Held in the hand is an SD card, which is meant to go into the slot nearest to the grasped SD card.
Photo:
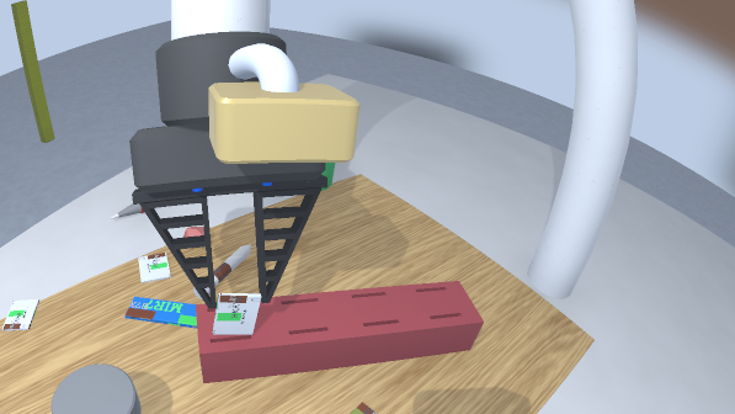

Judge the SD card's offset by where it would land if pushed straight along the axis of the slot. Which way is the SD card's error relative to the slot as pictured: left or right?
Right
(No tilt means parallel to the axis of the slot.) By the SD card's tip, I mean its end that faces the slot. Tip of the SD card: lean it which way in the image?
Right
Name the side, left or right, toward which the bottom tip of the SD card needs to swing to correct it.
right
